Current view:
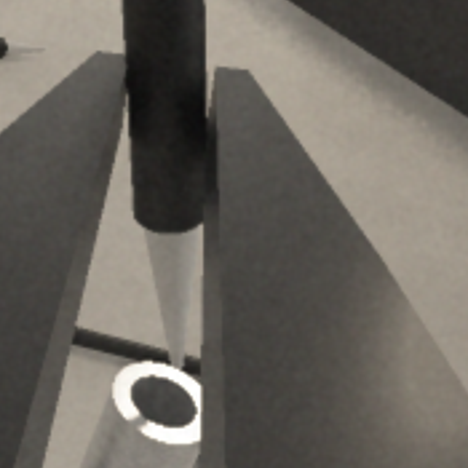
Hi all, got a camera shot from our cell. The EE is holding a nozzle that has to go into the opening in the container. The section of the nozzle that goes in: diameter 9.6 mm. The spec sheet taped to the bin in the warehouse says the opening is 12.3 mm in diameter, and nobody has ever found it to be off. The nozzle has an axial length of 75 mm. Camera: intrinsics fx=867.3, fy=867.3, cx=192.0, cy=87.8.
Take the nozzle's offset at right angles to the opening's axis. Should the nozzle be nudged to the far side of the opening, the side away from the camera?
No
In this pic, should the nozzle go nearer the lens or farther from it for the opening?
Nearer
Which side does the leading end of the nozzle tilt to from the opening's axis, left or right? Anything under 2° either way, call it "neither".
right
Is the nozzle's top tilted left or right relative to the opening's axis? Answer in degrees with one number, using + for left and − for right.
21
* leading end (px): [177, 366]
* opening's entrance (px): [163, 401]
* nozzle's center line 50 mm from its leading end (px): [166, 95]
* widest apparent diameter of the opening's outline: 72 px
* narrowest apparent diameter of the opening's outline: 48 px
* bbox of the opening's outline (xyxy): [129, 374, 197, 428]
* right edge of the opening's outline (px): [196, 417]
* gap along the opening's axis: 0.0051 m
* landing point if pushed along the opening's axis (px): [167, 388]
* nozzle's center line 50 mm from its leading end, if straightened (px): [287, 116]
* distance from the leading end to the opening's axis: 0.0033 m
